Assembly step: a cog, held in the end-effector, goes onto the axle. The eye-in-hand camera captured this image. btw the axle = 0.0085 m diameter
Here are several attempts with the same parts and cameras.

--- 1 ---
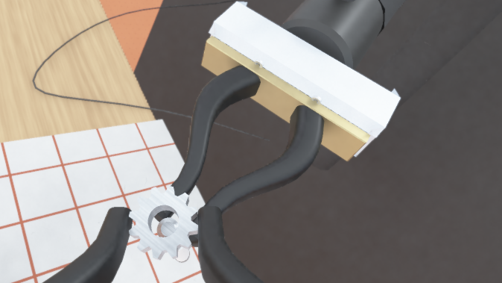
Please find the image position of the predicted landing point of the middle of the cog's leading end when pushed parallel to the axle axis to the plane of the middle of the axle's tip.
[167, 228]
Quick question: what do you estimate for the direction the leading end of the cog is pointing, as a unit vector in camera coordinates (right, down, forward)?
[-0.01, 0.42, 0.91]

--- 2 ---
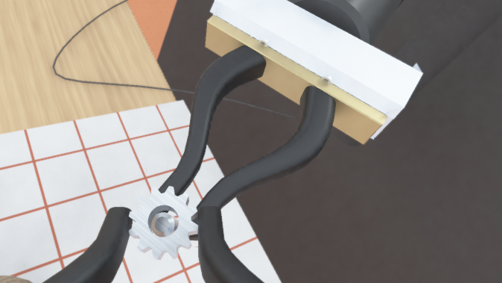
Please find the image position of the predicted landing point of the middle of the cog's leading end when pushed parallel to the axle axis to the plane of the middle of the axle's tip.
[167, 225]
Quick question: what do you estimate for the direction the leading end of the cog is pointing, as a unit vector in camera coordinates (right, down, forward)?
[-0.01, 0.42, 0.91]

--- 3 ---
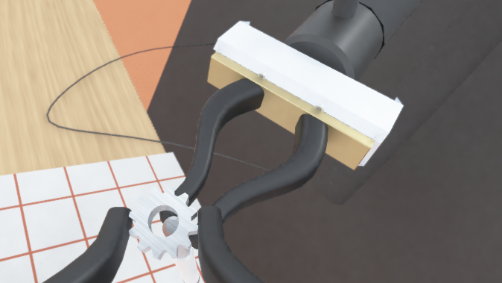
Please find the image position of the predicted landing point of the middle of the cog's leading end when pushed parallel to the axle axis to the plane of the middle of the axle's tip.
[168, 232]
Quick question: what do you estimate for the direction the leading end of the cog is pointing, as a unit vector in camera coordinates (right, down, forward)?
[-0.01, 0.42, 0.91]

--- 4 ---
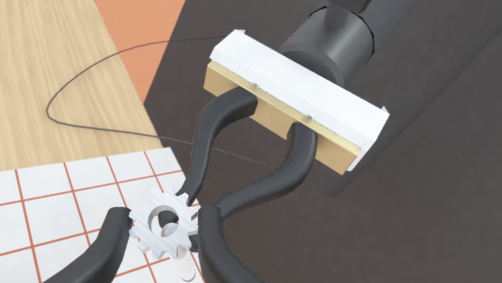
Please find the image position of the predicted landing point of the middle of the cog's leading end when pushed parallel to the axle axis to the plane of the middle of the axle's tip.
[171, 238]
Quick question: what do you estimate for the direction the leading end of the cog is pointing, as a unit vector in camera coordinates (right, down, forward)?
[-0.01, 0.42, 0.91]
